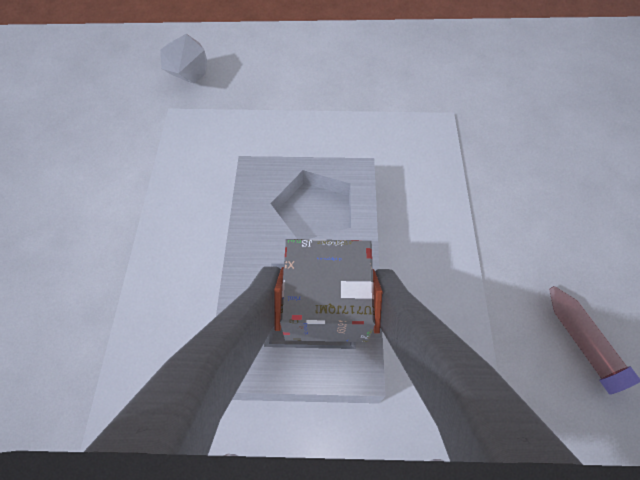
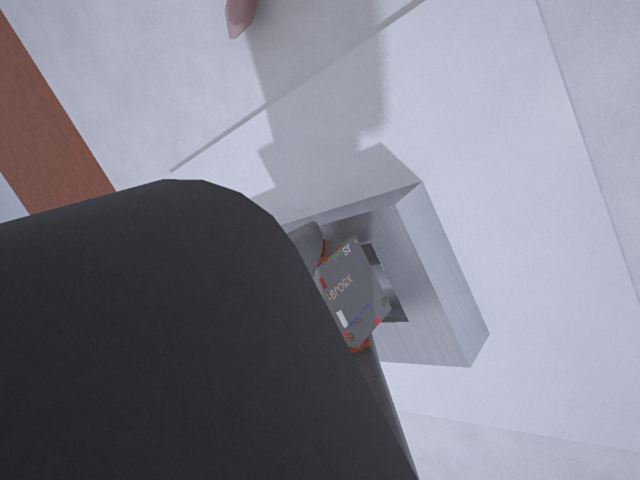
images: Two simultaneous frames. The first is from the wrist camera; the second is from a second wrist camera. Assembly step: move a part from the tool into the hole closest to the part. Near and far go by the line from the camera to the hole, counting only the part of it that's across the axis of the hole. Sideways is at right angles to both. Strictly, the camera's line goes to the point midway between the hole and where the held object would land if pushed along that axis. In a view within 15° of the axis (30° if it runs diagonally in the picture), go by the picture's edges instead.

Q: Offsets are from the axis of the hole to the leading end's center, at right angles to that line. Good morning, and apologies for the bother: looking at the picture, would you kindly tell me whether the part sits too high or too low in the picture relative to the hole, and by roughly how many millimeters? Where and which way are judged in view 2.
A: Too high, by 7 mm
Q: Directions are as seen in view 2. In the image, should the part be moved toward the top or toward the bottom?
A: Bottom
